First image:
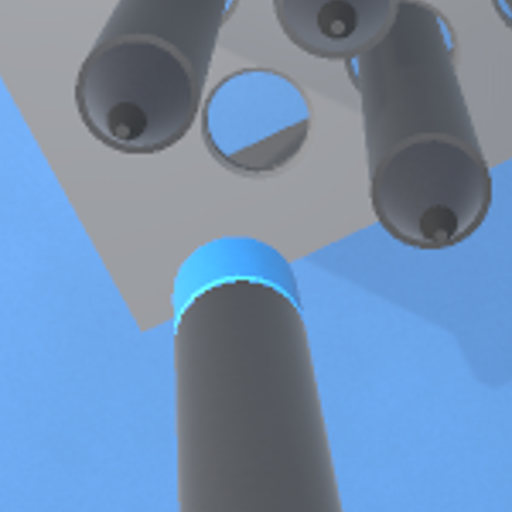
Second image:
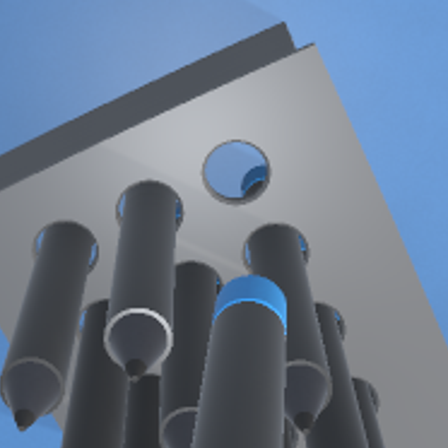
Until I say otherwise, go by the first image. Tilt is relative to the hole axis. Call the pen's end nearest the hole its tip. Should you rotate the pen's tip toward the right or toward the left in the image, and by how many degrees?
Toward the right, 4.5°
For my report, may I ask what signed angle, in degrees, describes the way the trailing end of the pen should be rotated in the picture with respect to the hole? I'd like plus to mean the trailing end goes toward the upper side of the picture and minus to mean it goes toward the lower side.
+2.1°
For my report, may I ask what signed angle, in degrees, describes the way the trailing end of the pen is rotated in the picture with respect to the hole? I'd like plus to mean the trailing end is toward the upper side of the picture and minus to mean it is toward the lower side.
-2.1°
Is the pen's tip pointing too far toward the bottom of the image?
No
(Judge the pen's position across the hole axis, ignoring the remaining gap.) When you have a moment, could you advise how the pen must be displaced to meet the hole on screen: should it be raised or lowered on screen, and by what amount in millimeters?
Lowered, 1 mm
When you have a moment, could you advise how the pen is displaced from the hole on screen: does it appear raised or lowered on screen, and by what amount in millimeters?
Raised, 1 mm
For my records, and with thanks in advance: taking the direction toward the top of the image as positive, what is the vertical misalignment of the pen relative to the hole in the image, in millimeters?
+1 mm
